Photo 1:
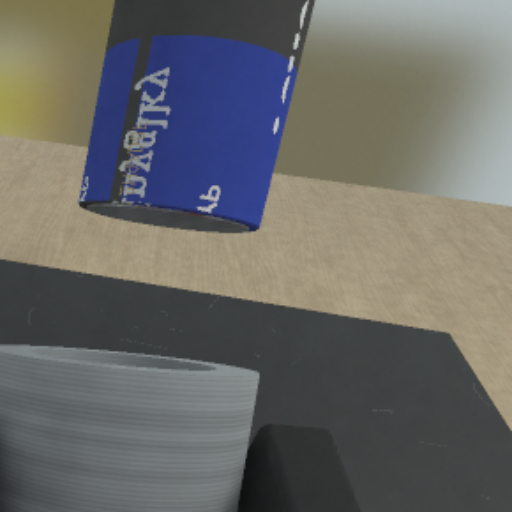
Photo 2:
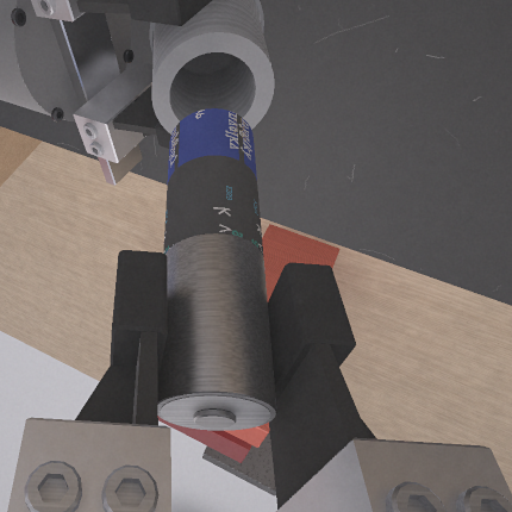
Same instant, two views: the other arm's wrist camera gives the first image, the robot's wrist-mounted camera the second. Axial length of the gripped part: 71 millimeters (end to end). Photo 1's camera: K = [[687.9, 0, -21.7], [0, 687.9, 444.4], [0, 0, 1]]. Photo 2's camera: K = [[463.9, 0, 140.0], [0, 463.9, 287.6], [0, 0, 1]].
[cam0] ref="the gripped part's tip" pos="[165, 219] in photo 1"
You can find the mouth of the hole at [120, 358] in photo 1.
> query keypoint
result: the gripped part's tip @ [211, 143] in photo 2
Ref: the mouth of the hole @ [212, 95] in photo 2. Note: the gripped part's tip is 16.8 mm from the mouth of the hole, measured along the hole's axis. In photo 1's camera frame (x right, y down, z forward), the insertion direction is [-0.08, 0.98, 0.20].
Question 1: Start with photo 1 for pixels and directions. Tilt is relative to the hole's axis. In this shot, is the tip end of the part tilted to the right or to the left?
It's tilted to the left.
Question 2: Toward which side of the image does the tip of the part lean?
Left
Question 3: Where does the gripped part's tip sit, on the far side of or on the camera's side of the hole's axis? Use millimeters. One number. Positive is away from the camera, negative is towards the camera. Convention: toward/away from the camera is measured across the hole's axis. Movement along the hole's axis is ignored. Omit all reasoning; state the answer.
-1
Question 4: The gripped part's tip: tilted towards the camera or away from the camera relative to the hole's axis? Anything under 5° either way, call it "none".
none
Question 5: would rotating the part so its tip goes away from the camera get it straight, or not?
no
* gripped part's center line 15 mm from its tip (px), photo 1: [194, 82]
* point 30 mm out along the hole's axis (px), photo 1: [152, 101]
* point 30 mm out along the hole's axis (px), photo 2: [219, 166]
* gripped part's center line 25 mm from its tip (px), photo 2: [212, 217]
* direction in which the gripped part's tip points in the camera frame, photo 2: [0.07, -0.84, 0.53]
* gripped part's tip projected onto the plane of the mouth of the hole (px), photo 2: [207, 105]
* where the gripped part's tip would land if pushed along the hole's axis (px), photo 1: [146, 361]
